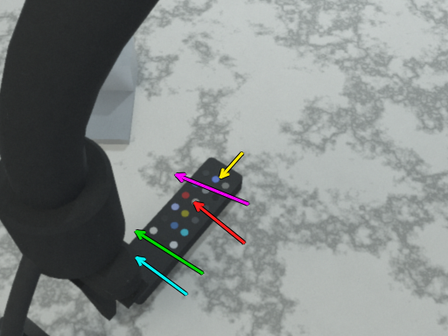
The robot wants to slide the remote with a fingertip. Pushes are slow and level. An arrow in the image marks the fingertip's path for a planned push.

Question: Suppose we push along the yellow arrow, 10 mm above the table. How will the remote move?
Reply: It slides along with almost no turn.
